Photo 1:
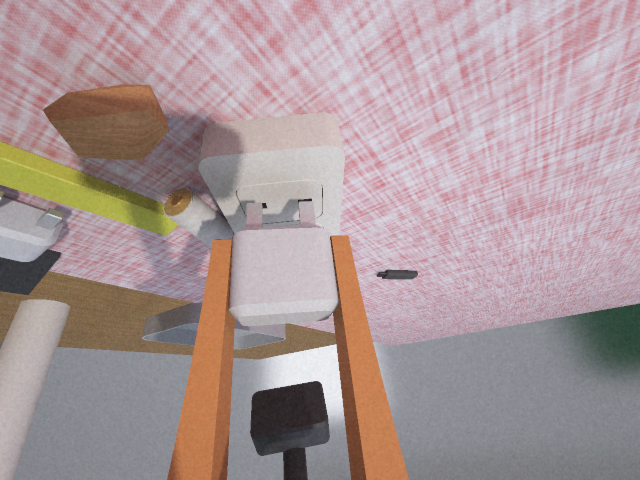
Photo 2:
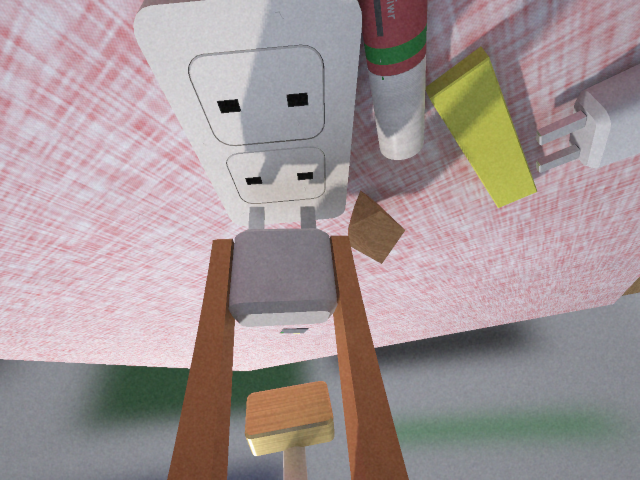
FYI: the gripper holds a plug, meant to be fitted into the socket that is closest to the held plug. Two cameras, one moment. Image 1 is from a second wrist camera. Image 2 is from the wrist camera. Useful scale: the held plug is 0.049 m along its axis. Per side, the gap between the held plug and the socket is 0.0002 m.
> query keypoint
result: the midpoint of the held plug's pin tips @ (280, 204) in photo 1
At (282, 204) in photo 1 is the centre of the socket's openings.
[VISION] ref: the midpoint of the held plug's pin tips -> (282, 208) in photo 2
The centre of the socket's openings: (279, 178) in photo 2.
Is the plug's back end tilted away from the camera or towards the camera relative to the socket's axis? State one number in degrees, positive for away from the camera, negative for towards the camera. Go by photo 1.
+1
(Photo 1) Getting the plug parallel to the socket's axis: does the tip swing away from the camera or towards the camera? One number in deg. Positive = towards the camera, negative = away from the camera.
-1
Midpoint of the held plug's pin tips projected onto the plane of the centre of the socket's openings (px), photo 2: (282, 194)
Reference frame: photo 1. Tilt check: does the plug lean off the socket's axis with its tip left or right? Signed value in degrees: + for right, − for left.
0
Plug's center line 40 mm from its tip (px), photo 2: (283, 293)
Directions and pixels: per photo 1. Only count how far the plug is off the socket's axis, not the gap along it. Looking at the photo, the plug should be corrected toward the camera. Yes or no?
No
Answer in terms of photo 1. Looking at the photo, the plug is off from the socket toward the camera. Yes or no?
Yes
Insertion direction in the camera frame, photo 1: [-0.08, -0.87, 0.49]
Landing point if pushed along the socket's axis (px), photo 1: (279, 189)
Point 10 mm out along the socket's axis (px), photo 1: (283, 221)
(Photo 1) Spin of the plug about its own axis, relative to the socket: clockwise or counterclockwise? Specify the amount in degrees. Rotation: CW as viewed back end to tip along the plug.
Clockwise, 7°
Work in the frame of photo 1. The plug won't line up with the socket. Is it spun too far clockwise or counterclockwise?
It's spun 7° too far clockwise.
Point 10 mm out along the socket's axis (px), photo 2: (279, 196)
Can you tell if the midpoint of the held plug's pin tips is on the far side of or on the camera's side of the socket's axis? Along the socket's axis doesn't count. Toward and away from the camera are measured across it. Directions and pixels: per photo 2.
Far side
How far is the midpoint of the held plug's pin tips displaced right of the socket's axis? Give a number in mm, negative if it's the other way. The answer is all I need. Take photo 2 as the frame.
+0.9
